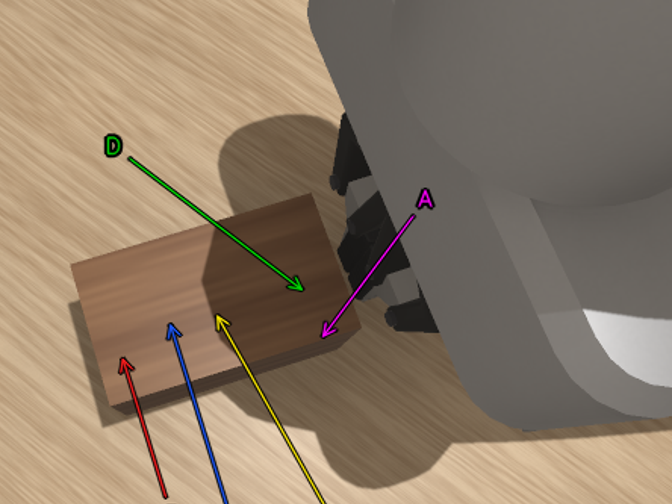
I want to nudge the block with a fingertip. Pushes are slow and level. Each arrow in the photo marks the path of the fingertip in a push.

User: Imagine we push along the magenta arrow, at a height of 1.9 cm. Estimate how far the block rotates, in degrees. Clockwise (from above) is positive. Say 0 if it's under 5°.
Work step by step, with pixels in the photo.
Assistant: The push goes from (413, 216) to (323, 336).
In the photo, it goes mostly down.
The center of mass is at (214, 310).
The push's line passes right of the center of mass.
Pushing down, right of the center of mass, turns it clockwise.
Answer: 10
